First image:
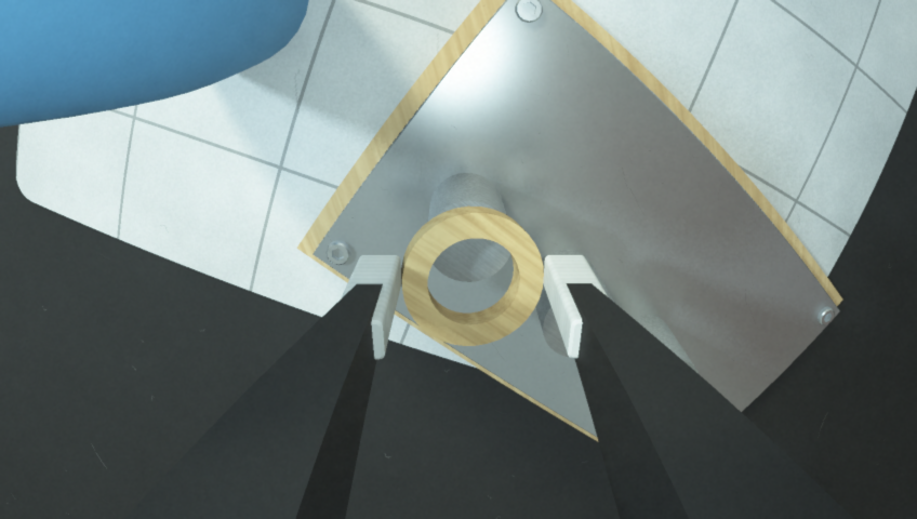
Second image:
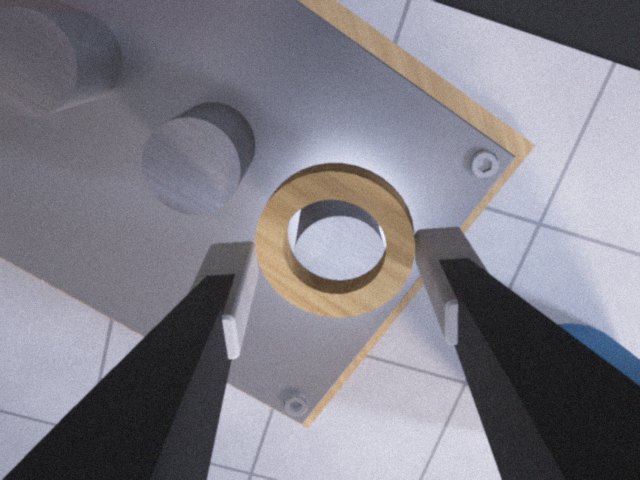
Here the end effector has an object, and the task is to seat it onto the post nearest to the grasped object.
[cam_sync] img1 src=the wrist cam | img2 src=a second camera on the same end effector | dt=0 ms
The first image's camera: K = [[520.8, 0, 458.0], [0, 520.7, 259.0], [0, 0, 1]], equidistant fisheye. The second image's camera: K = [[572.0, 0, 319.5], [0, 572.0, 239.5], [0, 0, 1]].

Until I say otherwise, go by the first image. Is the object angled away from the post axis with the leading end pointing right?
no
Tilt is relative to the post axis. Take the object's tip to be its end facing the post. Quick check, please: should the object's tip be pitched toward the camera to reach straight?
Yes
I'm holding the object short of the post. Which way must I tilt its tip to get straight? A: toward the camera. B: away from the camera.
A
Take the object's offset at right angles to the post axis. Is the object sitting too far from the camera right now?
Yes
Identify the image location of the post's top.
(469,242)
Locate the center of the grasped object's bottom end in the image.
(470,272)
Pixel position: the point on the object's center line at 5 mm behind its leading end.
(473,281)
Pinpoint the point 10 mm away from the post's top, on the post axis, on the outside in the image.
(470,261)
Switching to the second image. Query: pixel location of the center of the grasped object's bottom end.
(337,235)
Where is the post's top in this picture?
(339,260)
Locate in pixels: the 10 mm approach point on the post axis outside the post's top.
(340,281)
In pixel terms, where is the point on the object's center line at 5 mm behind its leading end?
(334,246)
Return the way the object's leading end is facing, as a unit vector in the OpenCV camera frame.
[0.13, -0.41, 0.90]
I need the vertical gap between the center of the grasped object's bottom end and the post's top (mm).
2.1 mm
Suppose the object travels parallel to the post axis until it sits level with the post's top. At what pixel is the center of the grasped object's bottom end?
(336,232)
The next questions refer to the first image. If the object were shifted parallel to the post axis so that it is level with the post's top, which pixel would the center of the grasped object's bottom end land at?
(469,268)
